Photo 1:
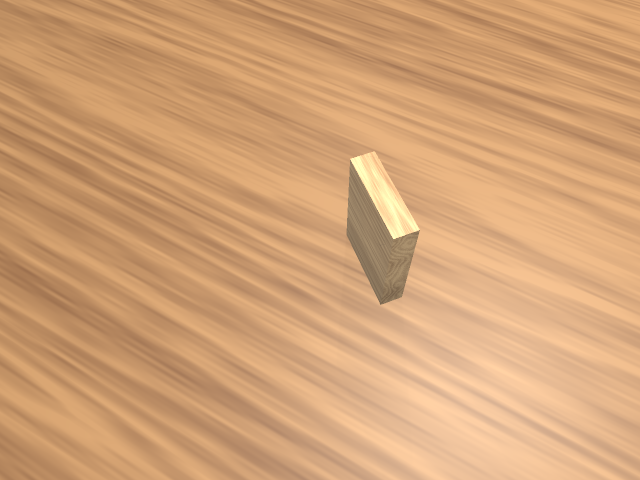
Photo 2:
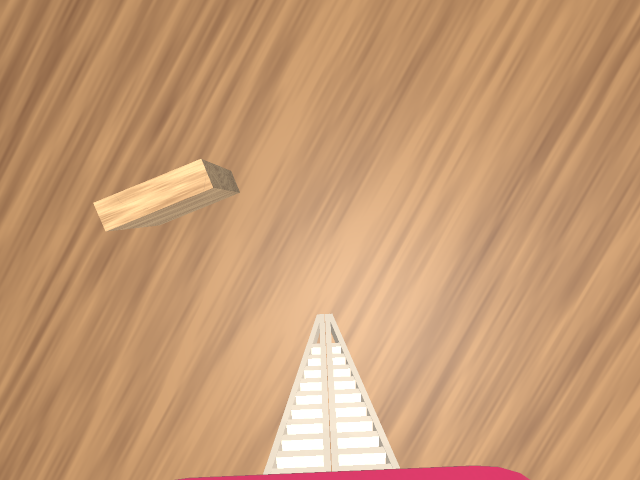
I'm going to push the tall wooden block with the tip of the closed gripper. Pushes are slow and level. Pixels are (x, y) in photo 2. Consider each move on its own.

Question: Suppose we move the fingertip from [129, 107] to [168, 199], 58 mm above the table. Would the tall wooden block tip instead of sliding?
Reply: Yes

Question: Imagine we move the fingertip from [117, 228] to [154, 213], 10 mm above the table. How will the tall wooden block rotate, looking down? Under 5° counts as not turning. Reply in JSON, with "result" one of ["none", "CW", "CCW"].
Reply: {"result": "none"}

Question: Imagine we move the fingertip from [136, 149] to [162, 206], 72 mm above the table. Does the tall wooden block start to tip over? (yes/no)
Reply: yes

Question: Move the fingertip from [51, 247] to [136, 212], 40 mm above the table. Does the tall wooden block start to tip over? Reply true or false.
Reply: false

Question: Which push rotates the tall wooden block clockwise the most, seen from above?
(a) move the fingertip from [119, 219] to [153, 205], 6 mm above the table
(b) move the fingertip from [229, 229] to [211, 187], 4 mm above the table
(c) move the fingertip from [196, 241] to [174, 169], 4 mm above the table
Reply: (c)
